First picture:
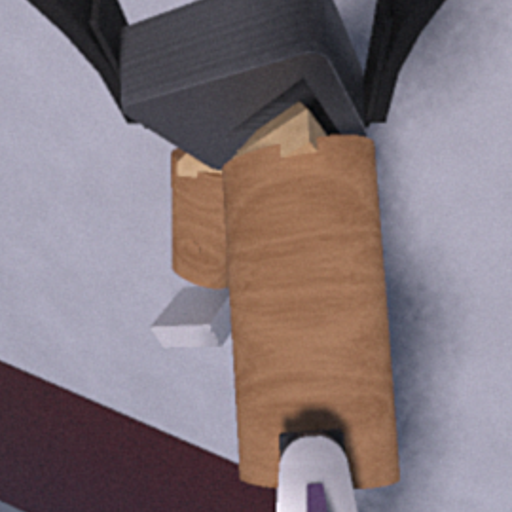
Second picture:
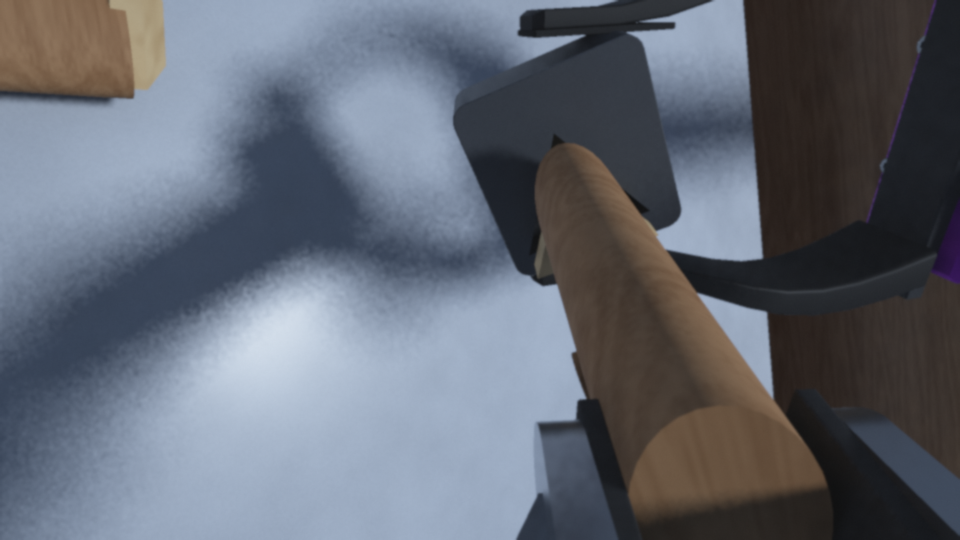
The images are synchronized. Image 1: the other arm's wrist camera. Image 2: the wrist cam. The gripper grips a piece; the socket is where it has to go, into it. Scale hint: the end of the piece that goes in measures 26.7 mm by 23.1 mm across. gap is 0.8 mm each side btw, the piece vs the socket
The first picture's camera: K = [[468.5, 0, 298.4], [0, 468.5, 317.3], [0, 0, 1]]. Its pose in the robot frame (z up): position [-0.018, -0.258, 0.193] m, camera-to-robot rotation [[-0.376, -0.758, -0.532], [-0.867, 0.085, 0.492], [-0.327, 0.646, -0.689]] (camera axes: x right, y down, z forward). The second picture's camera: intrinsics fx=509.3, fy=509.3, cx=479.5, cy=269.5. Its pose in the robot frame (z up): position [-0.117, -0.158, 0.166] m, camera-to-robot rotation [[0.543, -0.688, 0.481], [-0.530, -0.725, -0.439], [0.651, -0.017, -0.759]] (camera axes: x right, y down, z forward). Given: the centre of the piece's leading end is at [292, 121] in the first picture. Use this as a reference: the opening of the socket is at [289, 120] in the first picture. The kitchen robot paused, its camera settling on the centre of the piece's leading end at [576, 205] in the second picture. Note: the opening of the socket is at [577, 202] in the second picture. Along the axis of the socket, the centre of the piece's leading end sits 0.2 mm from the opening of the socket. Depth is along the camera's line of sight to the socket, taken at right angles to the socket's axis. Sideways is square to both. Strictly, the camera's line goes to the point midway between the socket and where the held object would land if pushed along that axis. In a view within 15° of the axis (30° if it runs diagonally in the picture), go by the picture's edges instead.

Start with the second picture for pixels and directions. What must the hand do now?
It's lined up and straight, so guide it straight in.
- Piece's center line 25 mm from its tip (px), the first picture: [300, 232]
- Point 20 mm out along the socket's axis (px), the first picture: [295, 209]
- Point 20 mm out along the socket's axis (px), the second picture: [597, 243]
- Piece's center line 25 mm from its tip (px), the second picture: [601, 259]
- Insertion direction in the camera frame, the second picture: [-0.02, -0.51, 0.86]
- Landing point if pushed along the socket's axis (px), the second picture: [576, 205]
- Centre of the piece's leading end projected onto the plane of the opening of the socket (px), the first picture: [292, 121]

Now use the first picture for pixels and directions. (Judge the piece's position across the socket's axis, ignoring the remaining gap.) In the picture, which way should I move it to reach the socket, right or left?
left

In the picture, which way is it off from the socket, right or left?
right
